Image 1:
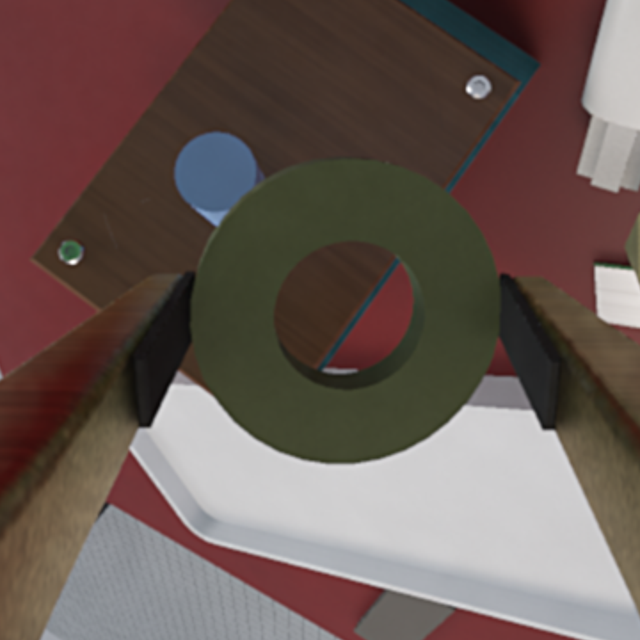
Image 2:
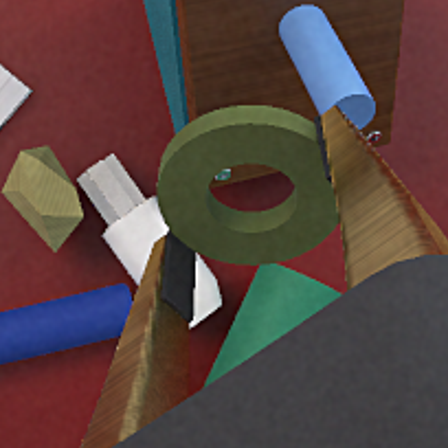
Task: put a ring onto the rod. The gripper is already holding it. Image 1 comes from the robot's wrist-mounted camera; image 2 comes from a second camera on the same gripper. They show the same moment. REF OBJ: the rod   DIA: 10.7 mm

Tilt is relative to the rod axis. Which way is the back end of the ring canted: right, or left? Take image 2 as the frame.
It's canted left.

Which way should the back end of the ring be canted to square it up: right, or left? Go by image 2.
It should be canted right.

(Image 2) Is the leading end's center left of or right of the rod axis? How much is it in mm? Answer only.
left, 22 mm

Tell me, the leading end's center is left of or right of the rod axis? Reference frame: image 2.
left

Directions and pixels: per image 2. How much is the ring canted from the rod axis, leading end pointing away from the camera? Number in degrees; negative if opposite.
12.7

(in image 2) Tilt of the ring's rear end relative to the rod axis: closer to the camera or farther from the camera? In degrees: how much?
closer, 12.7°

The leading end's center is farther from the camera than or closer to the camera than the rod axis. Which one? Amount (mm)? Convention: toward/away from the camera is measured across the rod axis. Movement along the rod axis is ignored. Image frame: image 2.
closer, 12 mm

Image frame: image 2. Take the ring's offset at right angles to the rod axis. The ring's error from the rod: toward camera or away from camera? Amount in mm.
Toward camera, 12 mm.
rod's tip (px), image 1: [215, 172]
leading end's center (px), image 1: [342, 304]
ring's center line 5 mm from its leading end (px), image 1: [349, 315]
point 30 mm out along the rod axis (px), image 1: [160, 104]
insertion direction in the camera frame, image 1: [0.01, 0.13, 0.99]
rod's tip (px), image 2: [350, 114]
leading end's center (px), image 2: [251, 179]
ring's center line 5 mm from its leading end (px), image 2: [251, 197]
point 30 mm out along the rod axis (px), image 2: [411, 228]
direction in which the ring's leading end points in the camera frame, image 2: [-0.04, -0.60, 0.80]
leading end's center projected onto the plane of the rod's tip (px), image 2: [230, 125]
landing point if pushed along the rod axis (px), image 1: [343, 308]

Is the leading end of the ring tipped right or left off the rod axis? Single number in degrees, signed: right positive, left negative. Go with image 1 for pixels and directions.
-8.5
